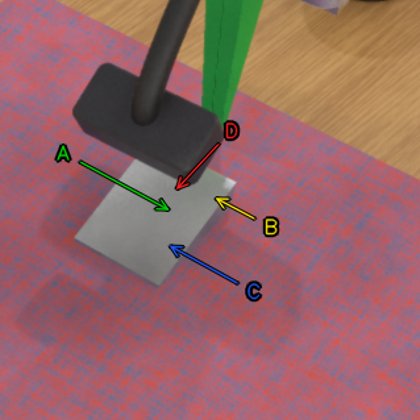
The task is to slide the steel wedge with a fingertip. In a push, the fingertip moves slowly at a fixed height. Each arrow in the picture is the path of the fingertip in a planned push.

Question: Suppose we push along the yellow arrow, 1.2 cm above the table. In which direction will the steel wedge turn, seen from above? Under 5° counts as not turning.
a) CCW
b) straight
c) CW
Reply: a
